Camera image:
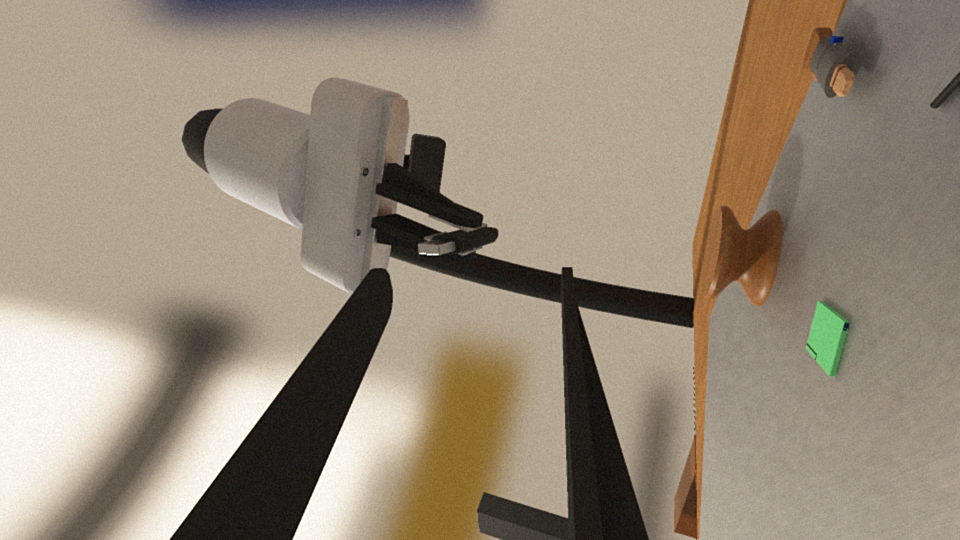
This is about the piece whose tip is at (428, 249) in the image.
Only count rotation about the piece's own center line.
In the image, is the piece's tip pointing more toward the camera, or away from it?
toward
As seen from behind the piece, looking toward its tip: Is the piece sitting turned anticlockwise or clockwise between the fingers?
clockwise
